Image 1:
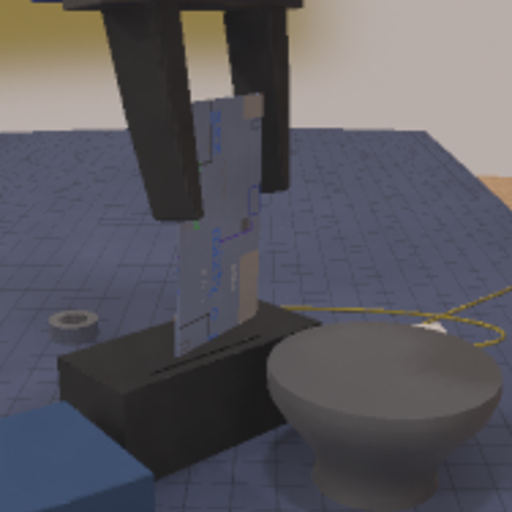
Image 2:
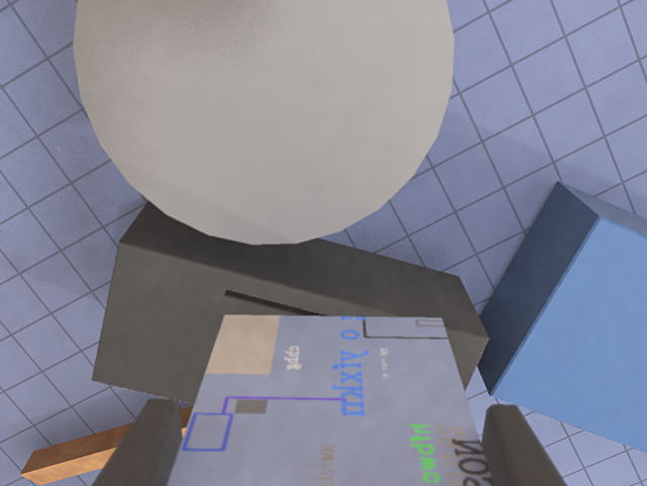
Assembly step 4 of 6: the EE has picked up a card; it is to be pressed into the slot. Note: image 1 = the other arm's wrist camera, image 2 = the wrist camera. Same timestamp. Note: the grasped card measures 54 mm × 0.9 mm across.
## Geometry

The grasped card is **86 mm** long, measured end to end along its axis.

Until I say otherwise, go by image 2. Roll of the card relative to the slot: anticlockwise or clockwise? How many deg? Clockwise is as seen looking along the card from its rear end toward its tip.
16° anticlockwise
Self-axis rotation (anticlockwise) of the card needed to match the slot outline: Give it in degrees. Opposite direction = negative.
-16
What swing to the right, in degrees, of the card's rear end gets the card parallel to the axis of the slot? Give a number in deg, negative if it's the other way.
2
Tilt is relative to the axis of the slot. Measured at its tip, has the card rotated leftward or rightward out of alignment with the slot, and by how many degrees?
Rightward, 2°
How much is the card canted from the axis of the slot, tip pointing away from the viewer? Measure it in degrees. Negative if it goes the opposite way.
1
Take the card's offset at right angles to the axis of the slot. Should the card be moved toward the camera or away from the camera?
away from the camera
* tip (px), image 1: [218, 334]
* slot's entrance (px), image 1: [209, 353]
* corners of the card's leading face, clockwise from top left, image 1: [178, 355], [252, 315], [254, 315], [180, 356]
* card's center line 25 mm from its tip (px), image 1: [220, 269]
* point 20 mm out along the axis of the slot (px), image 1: [208, 303]
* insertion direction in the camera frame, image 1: [0.04, 0.92, 0.39]
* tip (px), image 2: [332, 317]
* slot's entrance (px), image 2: [325, 318]
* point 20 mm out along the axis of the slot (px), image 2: [327, 359]
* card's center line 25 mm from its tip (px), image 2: [332, 372]
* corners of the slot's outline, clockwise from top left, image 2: [228, 290], [421, 340], [419, 345], [226, 296]
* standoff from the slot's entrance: 9 mm
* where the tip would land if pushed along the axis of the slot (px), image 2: [331, 300]
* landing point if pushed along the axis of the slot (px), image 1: [218, 358]
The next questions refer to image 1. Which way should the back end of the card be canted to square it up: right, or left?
It should be canted left.
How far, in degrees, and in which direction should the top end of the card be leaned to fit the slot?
2° to the left
